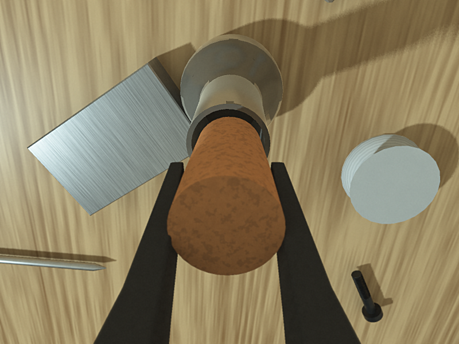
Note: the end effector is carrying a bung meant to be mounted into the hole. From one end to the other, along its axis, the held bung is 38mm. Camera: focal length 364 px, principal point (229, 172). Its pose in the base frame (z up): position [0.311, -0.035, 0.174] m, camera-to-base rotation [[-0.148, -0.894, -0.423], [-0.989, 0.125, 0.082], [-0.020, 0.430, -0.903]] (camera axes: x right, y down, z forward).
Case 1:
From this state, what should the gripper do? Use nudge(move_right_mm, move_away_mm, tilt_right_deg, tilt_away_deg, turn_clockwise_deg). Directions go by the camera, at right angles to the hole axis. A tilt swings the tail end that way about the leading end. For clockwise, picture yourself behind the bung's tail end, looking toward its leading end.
nudge(-0.3, -0.2, 0, 1, 0)
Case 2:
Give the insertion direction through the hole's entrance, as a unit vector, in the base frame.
[0.00, 0.00, -1.00]
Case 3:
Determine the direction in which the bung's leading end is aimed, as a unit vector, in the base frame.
[-0.01, 0.01, -1.00]
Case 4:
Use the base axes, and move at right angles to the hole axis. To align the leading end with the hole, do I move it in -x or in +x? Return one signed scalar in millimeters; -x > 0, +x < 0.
0
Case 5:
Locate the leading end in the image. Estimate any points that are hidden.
(229, 147)
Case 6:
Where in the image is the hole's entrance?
(228, 144)
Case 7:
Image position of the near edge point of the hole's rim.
(230, 109)
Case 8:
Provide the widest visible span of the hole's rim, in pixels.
74
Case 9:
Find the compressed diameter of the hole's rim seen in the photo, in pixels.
68
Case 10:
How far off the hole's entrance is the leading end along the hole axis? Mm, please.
1 mm
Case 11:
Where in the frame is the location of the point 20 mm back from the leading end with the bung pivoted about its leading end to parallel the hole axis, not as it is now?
(227, 182)
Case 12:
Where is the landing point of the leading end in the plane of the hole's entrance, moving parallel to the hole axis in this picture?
(229, 145)
